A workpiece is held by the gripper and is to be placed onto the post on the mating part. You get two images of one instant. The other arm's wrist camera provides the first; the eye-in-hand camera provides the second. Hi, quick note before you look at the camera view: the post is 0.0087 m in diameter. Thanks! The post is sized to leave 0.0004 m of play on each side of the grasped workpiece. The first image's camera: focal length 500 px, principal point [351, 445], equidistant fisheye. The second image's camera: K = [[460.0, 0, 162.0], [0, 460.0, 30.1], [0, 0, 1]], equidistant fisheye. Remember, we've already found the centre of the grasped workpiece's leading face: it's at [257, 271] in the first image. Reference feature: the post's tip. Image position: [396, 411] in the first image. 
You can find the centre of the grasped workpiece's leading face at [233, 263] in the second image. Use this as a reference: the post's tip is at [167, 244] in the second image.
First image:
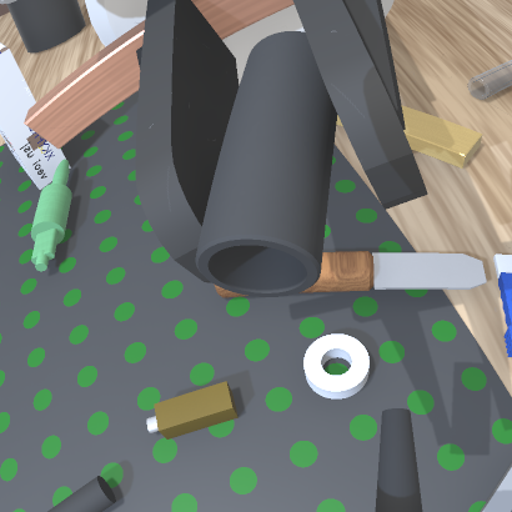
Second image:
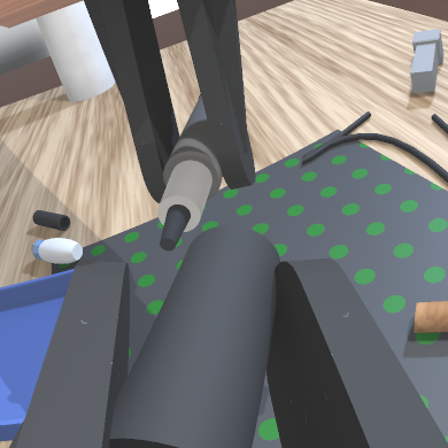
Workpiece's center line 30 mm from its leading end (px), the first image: [293, 72]
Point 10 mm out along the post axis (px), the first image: [392, 312]
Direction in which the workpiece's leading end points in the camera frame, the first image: [-0.06, 0.99, -0.16]
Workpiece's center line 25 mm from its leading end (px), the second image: [183, 422]
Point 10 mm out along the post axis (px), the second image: [153, 282]
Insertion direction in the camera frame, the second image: [0.21, -0.14, 0.97]
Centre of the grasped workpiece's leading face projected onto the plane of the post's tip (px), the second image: [239, 212]
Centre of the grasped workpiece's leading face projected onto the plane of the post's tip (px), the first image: [249, 403]
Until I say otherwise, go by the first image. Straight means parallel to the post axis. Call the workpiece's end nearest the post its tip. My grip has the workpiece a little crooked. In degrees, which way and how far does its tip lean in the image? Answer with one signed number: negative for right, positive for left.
4°
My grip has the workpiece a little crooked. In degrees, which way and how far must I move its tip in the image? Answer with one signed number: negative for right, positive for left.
-4°
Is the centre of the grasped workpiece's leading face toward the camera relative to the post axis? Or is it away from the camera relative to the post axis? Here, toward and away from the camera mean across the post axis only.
Toward
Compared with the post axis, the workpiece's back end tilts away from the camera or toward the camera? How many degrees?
Toward, 2°
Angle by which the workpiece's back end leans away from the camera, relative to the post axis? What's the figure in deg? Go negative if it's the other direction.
-2
